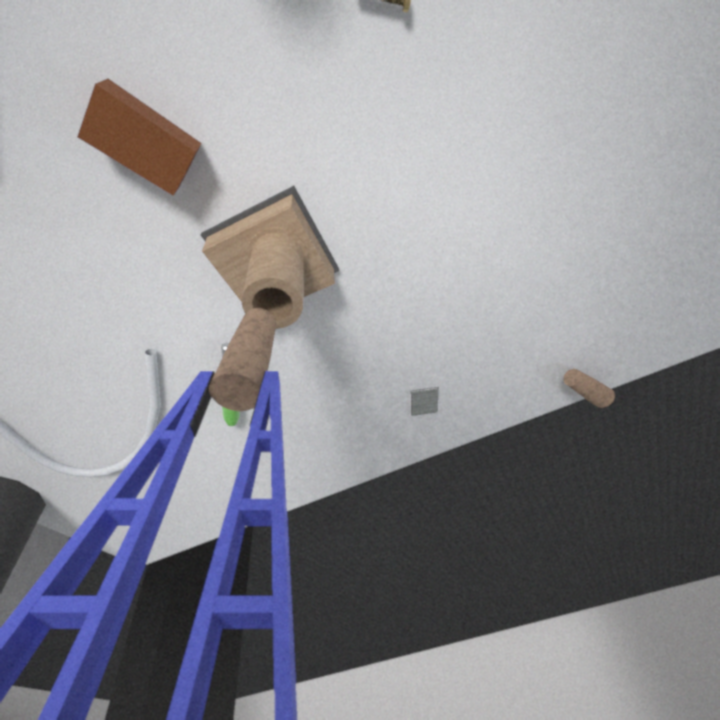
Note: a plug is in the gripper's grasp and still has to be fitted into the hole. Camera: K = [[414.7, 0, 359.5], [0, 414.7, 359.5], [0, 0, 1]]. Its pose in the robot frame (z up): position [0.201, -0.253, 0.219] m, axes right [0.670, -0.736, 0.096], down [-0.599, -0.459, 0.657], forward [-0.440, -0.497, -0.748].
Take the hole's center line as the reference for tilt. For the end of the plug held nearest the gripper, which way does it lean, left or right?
left

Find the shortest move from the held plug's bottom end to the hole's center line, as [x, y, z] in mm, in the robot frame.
[4.7, -2.2, 0.0]

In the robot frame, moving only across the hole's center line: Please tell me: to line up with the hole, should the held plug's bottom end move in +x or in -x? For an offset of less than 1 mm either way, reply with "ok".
+x

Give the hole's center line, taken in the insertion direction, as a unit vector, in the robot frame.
[0.00, 0.00, -1.00]

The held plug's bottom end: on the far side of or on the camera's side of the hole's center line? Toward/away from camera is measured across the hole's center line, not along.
far side

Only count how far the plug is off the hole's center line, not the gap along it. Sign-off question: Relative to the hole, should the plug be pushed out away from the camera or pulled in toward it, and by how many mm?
In toward the camera, 3.1 mm

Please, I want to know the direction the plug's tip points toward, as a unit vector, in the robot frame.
[0.03, -0.10, -0.99]

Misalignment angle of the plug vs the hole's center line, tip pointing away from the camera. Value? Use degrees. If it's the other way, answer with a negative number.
+1

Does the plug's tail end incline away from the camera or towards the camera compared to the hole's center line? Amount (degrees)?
towards, 1 degree
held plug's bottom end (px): (259, 322)
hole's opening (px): (272, 304)
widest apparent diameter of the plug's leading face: 34 px
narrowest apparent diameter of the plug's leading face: 27 px
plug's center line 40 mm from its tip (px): (236, 392)
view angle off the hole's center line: 34 degrees
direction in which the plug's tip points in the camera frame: [0.00, -0.63, 0.78]
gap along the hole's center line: 9.1 mm
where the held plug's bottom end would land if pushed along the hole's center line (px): (261, 309)
